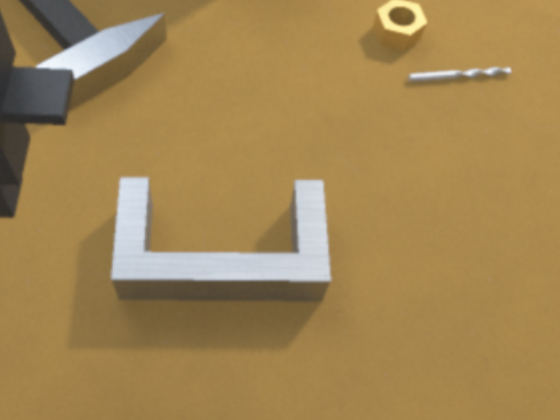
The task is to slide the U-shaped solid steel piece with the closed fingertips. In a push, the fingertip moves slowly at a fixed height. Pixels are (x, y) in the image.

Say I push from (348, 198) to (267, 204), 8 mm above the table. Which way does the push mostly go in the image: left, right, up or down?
left

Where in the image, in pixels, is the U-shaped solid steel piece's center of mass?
(221, 254)

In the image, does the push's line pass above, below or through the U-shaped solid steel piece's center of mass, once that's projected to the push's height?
Above it

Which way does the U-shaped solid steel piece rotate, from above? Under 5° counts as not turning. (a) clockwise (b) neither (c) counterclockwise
c
